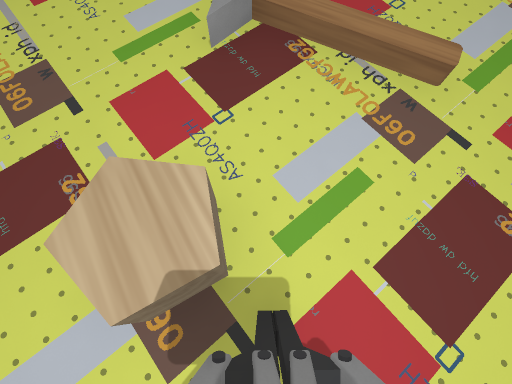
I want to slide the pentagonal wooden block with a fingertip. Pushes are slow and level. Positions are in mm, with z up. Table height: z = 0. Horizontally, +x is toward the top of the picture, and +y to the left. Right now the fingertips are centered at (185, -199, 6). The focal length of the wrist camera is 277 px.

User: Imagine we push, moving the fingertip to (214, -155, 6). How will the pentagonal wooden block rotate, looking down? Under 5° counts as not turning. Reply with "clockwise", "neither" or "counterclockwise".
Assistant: neither

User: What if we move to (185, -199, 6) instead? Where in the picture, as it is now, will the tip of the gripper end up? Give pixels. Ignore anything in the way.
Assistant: (271, 321)

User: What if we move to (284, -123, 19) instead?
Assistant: (136, 129)

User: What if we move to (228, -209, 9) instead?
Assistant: (290, 230)
